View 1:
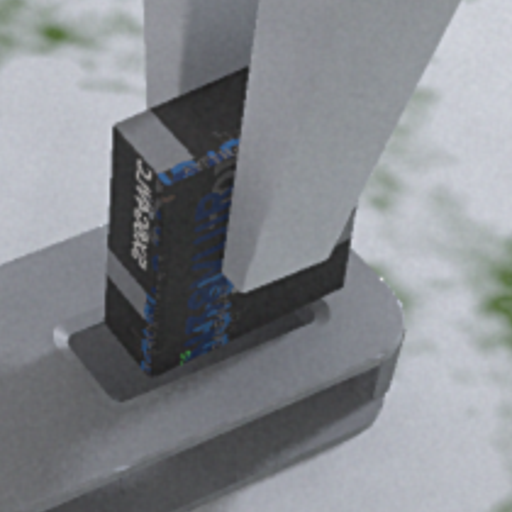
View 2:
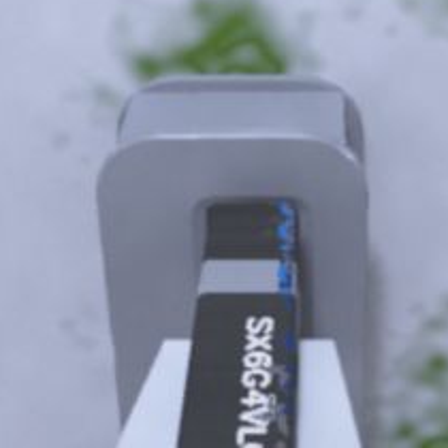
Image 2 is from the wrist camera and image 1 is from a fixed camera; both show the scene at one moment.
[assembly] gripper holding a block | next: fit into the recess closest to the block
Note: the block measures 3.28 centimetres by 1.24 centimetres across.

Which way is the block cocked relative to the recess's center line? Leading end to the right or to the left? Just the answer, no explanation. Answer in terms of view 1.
Right
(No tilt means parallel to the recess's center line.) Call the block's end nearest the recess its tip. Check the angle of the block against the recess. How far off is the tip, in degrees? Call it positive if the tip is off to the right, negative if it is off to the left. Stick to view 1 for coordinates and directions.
+3°
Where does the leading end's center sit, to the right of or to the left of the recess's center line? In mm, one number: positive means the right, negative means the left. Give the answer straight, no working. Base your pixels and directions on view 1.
+3.8
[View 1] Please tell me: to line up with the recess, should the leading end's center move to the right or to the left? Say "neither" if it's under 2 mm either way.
Left
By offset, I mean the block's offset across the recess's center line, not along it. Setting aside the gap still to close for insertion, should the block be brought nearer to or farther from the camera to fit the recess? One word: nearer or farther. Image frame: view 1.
nearer
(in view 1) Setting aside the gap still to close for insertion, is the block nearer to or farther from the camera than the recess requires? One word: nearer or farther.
farther
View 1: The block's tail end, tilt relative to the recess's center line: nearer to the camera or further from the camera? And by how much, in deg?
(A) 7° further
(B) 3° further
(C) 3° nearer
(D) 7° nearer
C
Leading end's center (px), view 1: (224, 302)
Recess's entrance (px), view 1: (192, 323)
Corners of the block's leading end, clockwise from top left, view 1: (100, 319), (295, 229), (347, 285), (150, 379)
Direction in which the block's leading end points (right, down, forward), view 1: [0.05, 0.69, 0.72]
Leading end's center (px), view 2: (257, 290)
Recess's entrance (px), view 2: (254, 301)
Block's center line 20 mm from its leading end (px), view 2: (248, 411)
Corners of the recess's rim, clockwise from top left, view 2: (203, 207), (299, 207), (301, 386), (214, 386)
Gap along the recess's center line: 2.8 mm
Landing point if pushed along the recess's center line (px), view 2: (258, 277)
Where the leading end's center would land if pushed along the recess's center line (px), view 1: (222, 316)
